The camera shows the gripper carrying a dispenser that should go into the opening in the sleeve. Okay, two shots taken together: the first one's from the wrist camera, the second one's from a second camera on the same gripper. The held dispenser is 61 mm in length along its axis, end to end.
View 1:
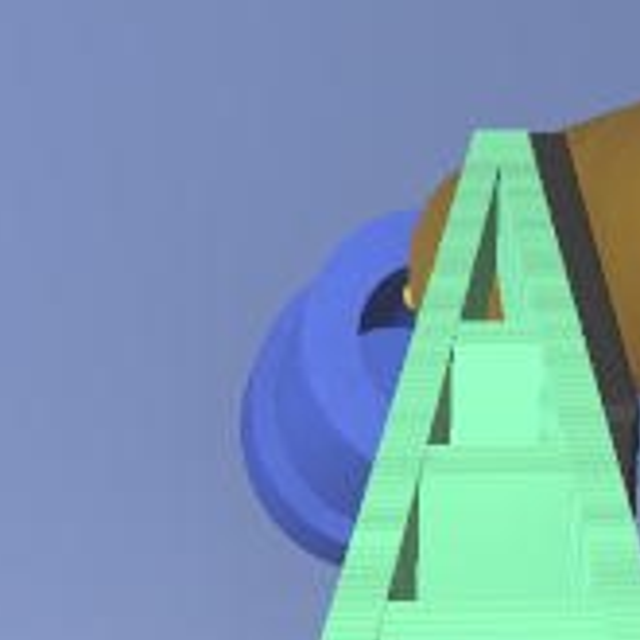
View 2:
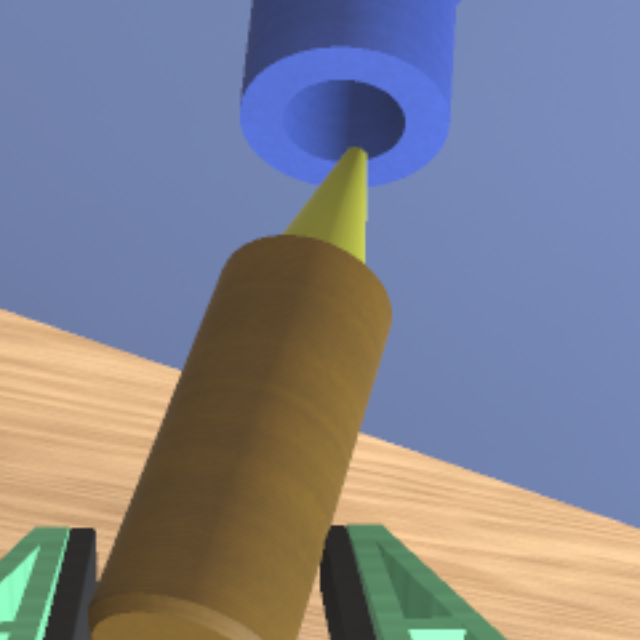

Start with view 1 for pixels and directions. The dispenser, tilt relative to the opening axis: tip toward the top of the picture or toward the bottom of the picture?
Up

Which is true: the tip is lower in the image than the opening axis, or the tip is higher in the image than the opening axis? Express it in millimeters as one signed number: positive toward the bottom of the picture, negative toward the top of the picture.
-3

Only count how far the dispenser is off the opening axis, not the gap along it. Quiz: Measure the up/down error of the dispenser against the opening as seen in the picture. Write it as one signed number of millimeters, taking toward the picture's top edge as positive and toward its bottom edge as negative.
+3 mm

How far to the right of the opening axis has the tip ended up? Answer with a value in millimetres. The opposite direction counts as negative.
-2

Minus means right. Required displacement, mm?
-2 mm

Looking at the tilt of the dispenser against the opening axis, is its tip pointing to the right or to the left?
Left

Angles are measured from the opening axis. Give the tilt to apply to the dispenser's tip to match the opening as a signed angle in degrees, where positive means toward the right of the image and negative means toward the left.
+11°
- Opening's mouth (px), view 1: (435, 339)
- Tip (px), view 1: (417, 295)
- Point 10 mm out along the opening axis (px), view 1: (458, 304)
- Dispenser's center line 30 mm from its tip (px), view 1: (576, 263)
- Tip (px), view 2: (356, 155)
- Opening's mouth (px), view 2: (343, 122)
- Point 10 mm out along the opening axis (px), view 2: (336, 207)
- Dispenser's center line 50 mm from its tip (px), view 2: (218, 553)
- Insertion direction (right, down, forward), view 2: [0.10, -0.94, 0.34]
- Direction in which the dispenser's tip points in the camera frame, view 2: [0.27, -0.82, 0.50]
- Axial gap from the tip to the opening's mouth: 2 mm
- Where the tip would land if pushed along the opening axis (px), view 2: (357, 143)
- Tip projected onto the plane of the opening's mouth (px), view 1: (413, 300)
